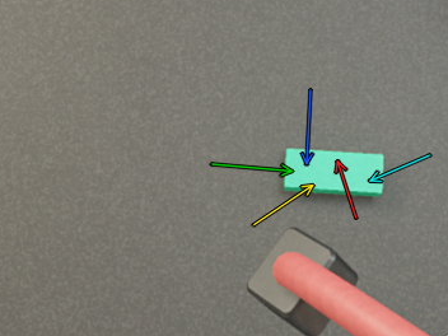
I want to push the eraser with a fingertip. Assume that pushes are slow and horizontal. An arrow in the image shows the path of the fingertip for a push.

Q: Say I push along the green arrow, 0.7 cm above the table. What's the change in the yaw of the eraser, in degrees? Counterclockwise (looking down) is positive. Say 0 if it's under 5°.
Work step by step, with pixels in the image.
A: The push goes from (211, 164) to (291, 171).
In the image, it goes mostly right.
The center of mass is at (333, 172).
The push's line passes through the center of mass.
Pushing right, through the center of mass, slides it with almost no turn.
Answer: 0
